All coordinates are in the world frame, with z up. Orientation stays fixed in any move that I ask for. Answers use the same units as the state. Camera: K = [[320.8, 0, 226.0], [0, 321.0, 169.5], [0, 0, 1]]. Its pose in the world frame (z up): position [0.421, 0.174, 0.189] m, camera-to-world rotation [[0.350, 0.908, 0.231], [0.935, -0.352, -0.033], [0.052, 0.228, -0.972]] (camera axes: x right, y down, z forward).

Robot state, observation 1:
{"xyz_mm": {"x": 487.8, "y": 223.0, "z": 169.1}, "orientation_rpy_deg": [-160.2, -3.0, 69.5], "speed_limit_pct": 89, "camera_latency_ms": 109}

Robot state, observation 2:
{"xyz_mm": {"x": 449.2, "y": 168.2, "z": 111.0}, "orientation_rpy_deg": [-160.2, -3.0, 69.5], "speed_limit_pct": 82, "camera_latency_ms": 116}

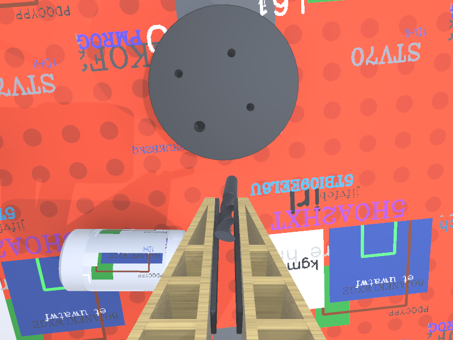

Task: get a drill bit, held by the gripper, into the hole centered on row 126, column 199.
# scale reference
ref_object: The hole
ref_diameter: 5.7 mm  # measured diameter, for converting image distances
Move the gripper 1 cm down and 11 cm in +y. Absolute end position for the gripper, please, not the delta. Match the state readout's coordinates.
{"x": 449.2, "y": 278.2, "z": 101.0}
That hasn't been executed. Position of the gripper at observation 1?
{"x": 487.8, "y": 223.0, "z": 169.1}
